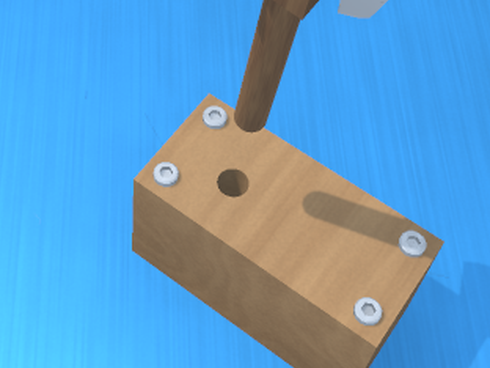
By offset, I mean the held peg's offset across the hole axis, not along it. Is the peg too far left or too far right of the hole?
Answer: right
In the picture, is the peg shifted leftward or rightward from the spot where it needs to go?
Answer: It's shifted rightward.
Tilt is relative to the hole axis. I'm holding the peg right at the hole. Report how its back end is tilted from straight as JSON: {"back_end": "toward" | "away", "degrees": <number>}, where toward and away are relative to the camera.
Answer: {"back_end": "toward", "degrees": 9}
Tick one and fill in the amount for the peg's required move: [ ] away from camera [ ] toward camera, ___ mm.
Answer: Away from camera, 3 mm
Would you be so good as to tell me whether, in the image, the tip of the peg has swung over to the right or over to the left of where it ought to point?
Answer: It has swung 2° over to the left.
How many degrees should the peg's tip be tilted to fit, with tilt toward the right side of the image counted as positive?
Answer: 2°
